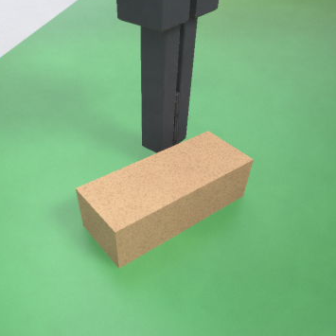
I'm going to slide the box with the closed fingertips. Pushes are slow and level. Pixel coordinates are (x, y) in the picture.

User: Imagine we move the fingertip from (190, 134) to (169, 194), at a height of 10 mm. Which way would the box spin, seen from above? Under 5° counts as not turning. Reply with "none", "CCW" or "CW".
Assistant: CW
